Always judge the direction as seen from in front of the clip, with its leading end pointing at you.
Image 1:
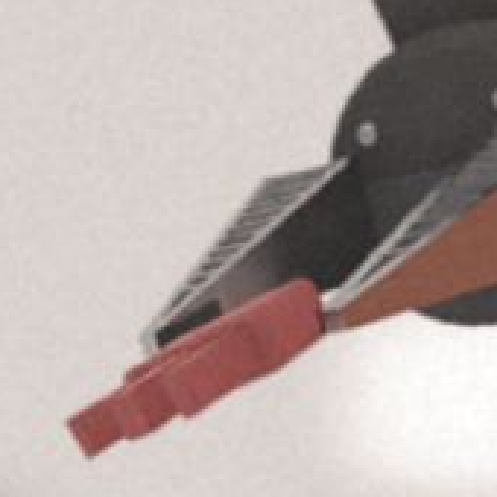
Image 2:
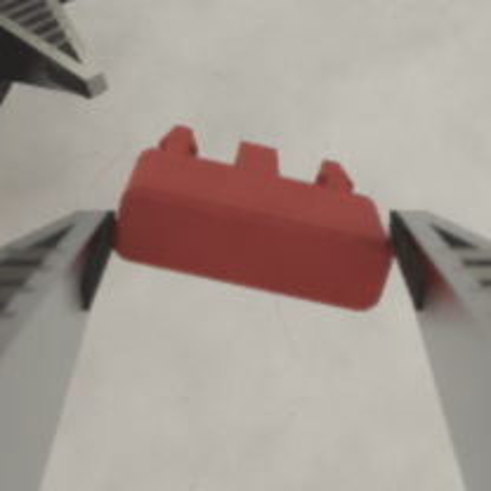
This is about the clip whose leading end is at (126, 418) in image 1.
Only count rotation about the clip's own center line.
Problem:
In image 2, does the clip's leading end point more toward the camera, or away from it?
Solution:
away

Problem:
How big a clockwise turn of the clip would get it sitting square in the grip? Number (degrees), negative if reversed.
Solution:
14

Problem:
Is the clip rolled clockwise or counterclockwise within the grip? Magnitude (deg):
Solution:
counterclockwise, 14 degrees
